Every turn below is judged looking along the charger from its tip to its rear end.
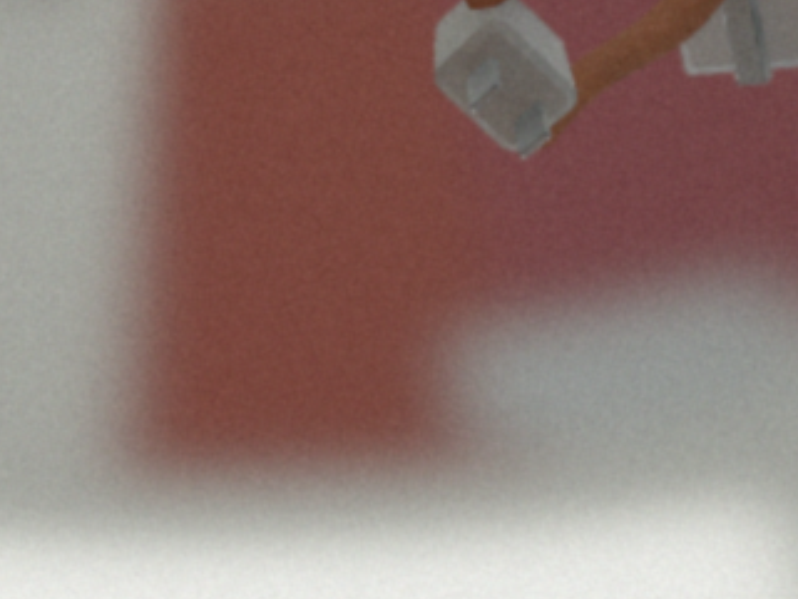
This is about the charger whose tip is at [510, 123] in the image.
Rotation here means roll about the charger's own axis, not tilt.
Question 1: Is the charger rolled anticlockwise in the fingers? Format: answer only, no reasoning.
yes
